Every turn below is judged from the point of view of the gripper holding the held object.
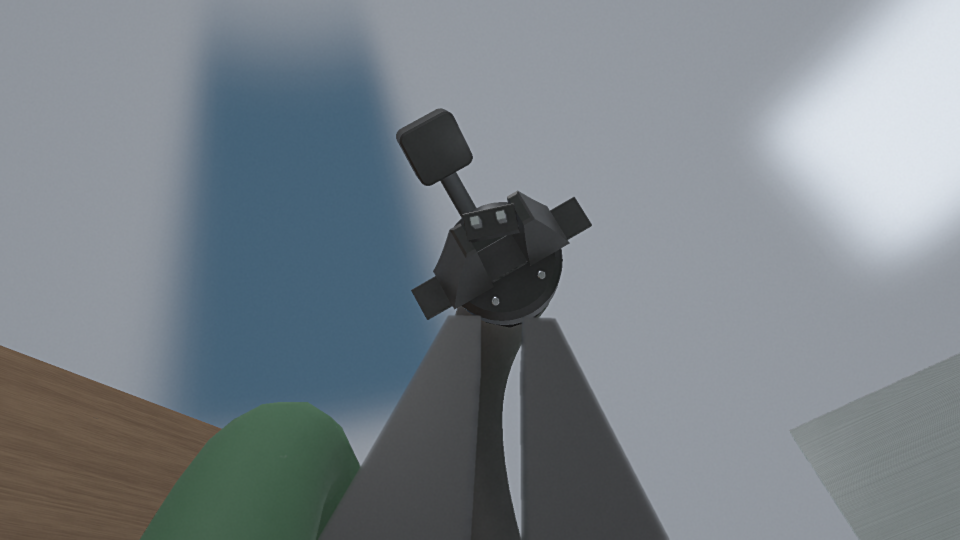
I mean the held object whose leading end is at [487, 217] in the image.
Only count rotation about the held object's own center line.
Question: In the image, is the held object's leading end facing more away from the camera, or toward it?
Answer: Toward
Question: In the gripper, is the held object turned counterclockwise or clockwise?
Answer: Counterclockwise
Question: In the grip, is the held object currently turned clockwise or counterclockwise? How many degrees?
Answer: Counterclockwise, 19°
